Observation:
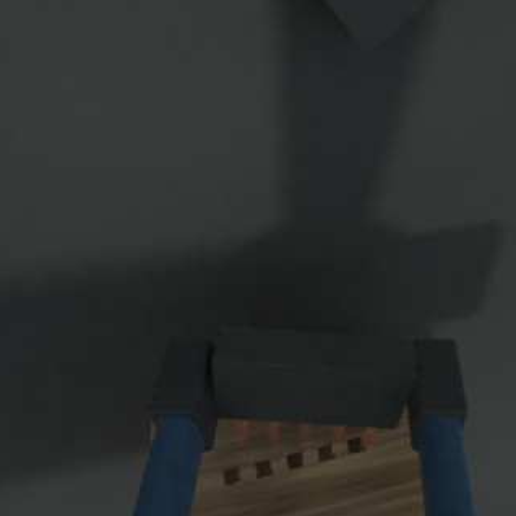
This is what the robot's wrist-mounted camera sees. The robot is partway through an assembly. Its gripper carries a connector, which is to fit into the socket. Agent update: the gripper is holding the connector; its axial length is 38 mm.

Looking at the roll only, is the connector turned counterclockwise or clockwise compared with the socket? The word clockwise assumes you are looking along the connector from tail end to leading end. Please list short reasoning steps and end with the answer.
Across its leading end, its midline runs from (236, 432) to (371, 439)
Matched to the socket, that would run from (236, 448) to (368, 424)
So it's rolled about 14° clockwise
Final answer: clockwise

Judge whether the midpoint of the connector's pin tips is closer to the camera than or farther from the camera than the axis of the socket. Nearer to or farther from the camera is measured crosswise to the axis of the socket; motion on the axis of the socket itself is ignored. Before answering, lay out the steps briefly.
Leading end at (304, 436), socket at (294, 459)
Gap along the axis ≈ 3.2 mm
Pushed straight in, it lands at (305, 441)
Its miss has a component of 15.2 px farther from the camera
Scale that way ≈ 3.76 px/mm
Offset = 15.2 / 3.76 = 4.0 mm
Final answer: farther

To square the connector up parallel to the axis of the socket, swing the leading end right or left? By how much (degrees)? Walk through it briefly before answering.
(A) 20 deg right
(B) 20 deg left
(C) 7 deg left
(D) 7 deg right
Leading end at (304, 436)
30 mm back along its center line: (314, 370)
If it were straight, that would be at (296, 372)
The difference has a component of 17.9 px right
At about 4.7 px/mm, that's 17.9 / 4.7 = 3.8 mm
Its tail end leans asin(3.8 / 30) = 7° that way, so its leading end points left
Final answer: D
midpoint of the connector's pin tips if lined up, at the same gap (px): (293, 453)
